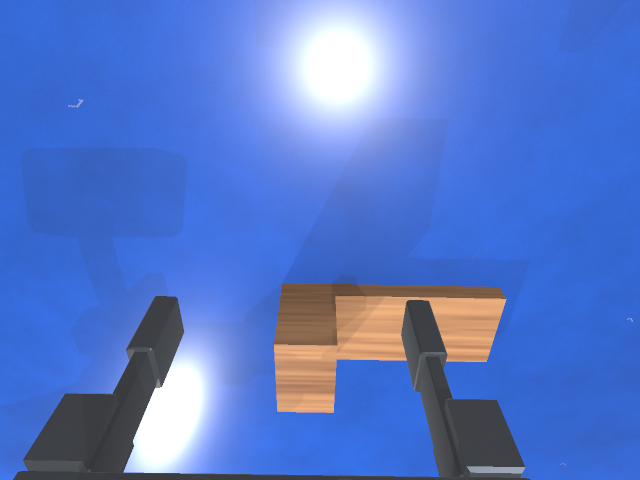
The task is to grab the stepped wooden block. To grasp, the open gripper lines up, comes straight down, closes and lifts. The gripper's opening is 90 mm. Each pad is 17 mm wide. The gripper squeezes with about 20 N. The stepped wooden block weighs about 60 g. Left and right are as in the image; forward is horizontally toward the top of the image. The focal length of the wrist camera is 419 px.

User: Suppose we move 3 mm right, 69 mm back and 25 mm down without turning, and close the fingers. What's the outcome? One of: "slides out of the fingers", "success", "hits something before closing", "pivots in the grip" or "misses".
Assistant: success

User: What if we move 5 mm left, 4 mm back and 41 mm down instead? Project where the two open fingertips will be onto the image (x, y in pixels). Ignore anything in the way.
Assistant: [196, 266] and [378, 269]

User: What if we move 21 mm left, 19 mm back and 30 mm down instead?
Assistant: [162, 302] and [345, 305]

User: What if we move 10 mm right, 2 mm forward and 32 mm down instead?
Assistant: [220, 265] and [412, 268]
